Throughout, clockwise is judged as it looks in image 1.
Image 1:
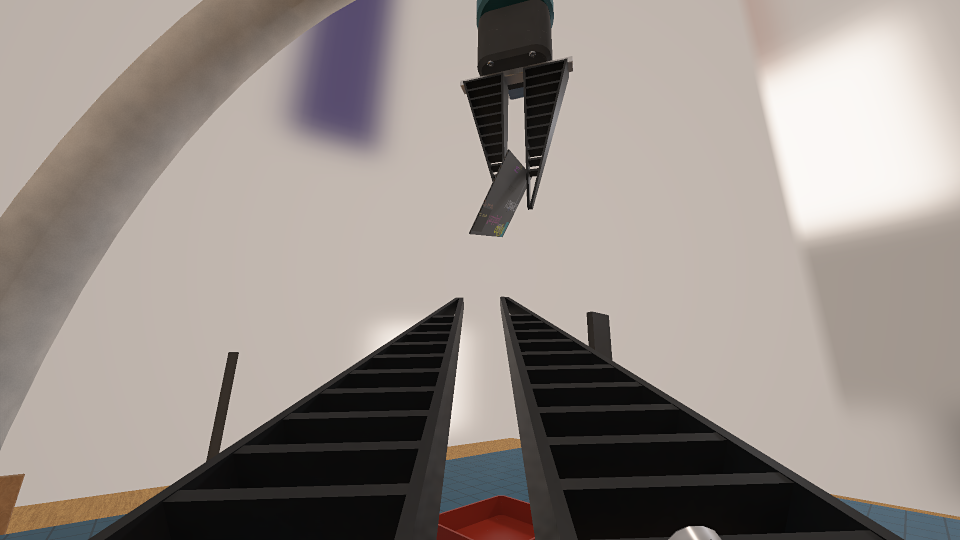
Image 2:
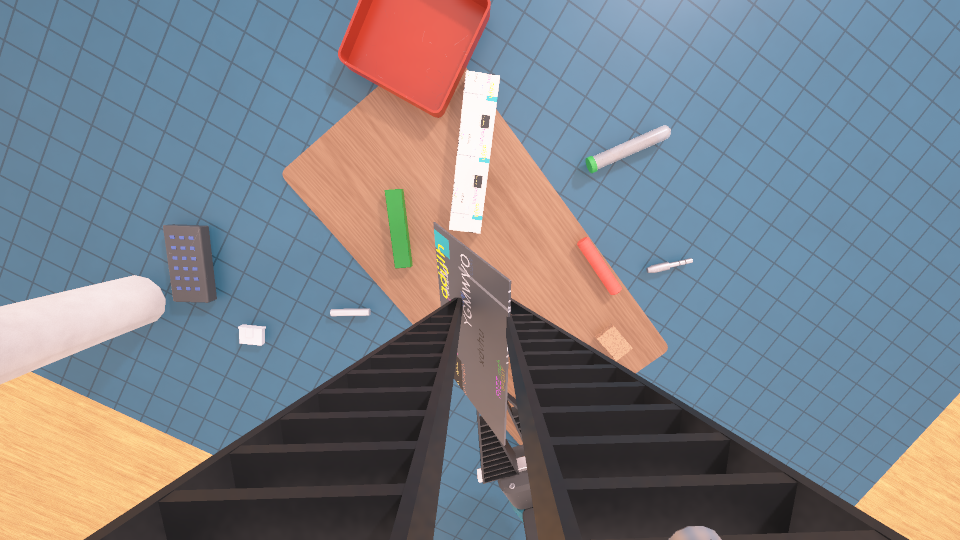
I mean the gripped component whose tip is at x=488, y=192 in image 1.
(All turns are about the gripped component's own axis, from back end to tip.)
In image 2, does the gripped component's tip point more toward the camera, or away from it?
away

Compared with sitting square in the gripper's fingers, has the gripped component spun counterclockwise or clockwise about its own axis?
clockwise
